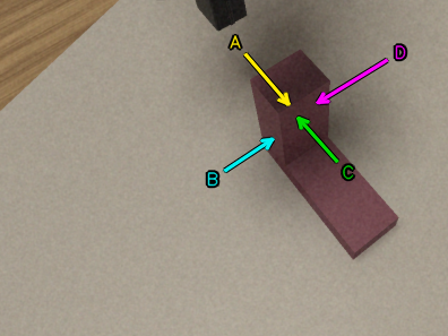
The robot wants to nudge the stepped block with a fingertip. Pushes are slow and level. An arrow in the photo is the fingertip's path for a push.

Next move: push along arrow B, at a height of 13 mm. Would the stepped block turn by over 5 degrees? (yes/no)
yes
